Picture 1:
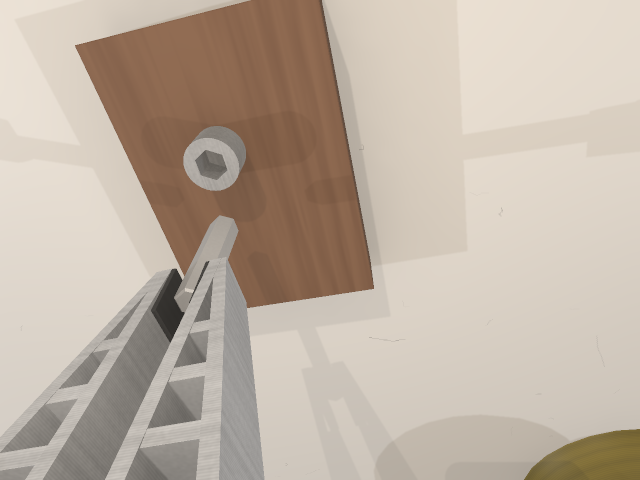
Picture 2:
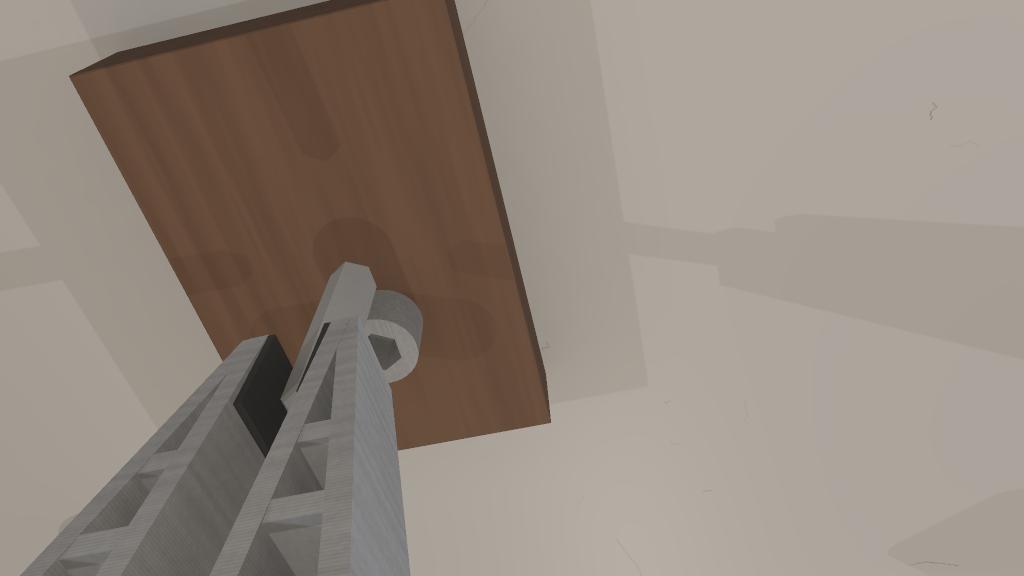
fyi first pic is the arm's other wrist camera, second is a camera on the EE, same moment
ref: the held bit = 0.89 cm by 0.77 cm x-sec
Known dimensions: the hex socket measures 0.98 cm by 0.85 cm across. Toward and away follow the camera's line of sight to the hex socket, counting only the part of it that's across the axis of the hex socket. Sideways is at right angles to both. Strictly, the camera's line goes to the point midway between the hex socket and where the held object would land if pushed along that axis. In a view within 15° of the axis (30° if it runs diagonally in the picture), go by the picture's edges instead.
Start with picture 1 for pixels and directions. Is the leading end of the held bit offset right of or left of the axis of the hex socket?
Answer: Right
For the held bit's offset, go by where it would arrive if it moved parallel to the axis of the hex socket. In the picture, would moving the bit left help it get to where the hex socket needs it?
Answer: Yes
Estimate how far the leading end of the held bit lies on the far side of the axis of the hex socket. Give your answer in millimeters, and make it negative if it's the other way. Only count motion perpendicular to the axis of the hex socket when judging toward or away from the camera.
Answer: 15.3
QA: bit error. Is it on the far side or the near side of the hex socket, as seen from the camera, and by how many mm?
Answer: Far side, 15.3 mm
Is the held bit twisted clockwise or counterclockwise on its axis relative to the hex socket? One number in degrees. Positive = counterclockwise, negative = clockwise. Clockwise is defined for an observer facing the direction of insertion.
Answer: 2
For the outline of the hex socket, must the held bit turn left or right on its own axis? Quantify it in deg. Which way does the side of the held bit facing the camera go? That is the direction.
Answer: Right, 2°
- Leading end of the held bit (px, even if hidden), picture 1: [225, 226]
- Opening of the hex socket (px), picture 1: [211, 165]
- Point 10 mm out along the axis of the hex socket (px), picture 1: [202, 178]
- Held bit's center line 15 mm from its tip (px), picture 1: [213, 252]
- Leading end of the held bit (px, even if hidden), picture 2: [354, 279]
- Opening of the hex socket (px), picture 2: [378, 352]
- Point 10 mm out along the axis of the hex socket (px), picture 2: [371, 382]
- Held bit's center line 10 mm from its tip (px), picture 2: [344, 307]
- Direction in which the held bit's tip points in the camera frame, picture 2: [-0.02, -0.51, 0.86]
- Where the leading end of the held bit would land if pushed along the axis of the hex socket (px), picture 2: [356, 272]
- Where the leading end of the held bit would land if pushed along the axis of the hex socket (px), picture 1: [226, 222]
